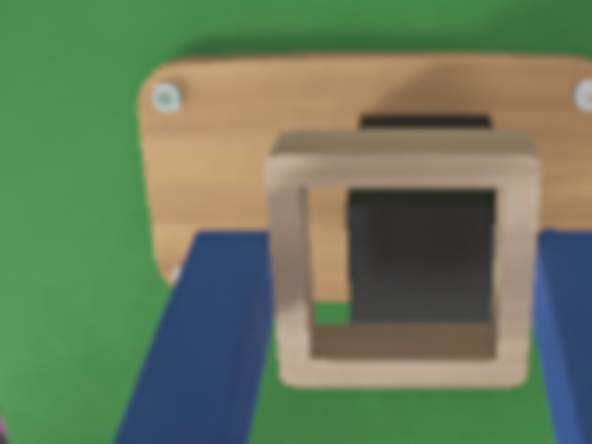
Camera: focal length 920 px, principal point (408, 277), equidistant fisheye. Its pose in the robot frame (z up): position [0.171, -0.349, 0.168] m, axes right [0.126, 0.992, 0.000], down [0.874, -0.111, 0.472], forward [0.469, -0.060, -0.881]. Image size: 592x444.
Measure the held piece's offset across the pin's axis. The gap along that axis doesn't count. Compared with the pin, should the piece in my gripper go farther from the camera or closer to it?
It should go farther from the camera.

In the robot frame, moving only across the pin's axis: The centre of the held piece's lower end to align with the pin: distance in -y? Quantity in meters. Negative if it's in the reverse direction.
-0.002

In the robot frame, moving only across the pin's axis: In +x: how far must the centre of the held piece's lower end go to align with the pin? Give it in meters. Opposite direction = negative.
0.009

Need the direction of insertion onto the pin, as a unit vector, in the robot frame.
[0.00, 0.00, -1.00]

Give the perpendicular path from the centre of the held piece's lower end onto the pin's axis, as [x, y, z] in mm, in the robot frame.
[9.4, 2.1, 0.0]

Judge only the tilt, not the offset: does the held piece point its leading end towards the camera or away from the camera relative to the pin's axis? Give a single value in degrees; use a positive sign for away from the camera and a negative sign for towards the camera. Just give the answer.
0

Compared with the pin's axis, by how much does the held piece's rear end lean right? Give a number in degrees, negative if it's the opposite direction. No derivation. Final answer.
0

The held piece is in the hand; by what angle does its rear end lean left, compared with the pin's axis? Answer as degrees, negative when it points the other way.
0
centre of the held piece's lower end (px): (403, 244)
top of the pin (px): (428, 280)
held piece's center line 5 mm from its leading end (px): (403, 263)
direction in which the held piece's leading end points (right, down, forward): [0.00, -0.47, 0.88]
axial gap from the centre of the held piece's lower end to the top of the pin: 0.008 m
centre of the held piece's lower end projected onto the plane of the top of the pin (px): (403, 216)
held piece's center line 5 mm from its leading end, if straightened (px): (403, 263)
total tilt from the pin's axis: 0 deg
